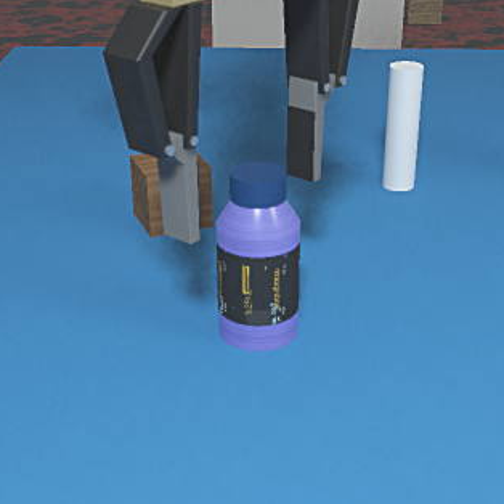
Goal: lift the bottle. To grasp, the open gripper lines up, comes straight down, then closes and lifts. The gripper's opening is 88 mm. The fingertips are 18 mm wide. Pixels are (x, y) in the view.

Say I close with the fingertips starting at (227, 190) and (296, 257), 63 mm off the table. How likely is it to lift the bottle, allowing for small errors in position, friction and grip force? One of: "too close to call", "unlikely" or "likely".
likely
